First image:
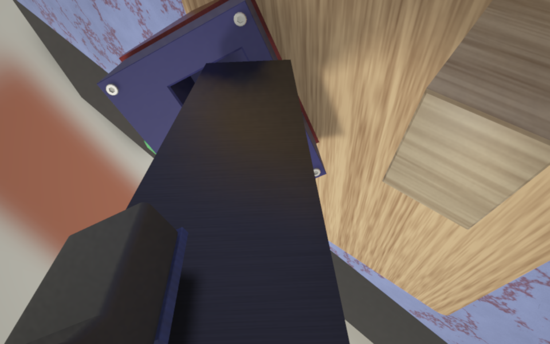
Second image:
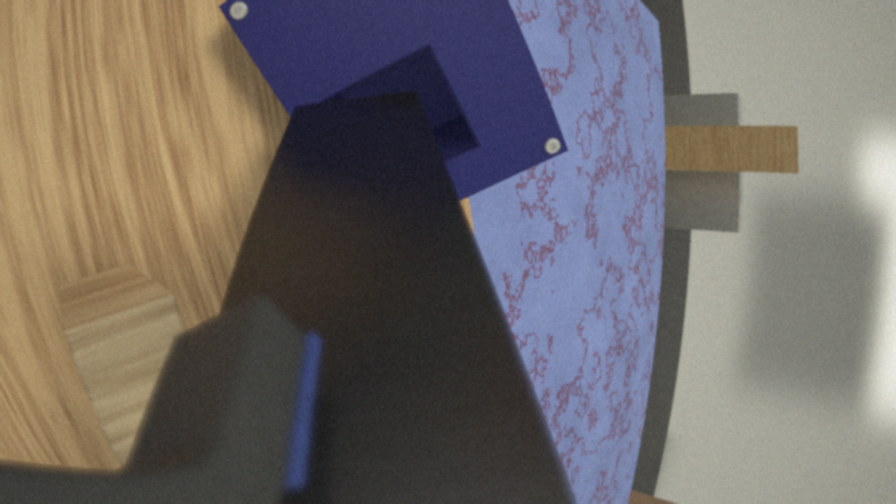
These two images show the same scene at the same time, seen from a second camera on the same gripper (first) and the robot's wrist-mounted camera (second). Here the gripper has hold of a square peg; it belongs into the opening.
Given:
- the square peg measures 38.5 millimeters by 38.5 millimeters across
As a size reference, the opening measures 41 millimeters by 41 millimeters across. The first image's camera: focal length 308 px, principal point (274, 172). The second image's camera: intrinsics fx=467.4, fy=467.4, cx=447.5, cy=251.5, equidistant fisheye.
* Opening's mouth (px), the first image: (226, 104)
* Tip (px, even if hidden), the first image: (251, 100)
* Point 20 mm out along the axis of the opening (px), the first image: (223, 121)
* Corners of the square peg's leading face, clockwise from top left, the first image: (209, 64), (287, 61), (288, 131), (220, 134)
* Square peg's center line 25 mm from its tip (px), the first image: (249, 123)
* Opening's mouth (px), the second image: (401, 125)
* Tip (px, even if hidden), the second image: (361, 151)
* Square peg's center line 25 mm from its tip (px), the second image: (362, 184)
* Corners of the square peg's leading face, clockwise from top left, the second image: (300, 108), (411, 94), (419, 192), (318, 205)
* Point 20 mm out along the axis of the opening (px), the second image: (403, 147)
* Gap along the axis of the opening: 8.7 mm
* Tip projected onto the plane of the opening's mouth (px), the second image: (362, 142)
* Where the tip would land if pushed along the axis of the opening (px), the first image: (251, 93)
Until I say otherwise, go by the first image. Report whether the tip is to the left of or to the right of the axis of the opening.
Right
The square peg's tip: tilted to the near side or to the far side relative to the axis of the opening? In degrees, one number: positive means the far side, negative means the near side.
-1
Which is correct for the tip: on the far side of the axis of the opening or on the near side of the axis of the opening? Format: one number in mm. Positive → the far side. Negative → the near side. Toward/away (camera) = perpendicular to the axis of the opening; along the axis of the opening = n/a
-7.2
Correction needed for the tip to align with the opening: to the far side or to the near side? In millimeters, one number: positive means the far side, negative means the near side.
7.2
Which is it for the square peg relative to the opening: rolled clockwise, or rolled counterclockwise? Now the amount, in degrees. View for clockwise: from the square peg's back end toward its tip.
23° clockwise
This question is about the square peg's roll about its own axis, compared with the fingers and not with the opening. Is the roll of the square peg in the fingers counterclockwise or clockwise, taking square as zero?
Clockwise
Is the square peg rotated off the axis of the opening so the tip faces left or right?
Right
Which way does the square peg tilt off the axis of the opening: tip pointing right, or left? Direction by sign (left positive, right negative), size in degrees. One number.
-3
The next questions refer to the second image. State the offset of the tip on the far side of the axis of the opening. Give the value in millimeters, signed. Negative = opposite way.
6.2
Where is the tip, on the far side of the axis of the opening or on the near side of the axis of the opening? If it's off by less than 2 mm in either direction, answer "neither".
Far side
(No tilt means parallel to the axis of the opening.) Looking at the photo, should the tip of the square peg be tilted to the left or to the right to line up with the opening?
To the right.
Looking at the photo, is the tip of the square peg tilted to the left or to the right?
To the left.
